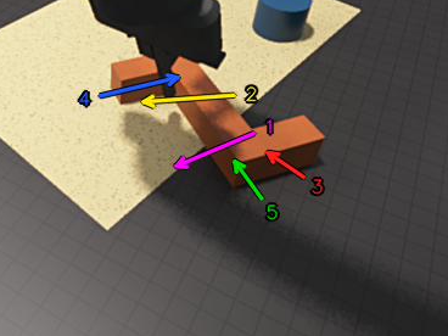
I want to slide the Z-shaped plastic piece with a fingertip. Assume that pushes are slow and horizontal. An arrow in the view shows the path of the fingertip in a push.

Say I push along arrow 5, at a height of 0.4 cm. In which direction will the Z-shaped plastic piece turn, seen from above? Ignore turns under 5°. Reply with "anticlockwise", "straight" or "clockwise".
straight

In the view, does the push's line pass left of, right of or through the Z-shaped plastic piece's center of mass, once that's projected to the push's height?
Through it

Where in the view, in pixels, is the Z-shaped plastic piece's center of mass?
[206, 109]

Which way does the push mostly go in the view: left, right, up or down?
up
